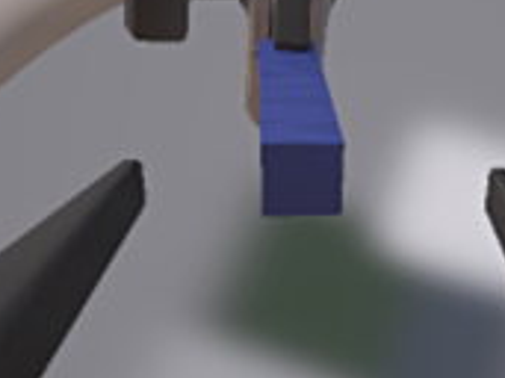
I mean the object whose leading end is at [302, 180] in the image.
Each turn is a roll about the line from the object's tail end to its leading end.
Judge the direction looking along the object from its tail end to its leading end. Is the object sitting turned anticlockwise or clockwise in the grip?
Clockwise
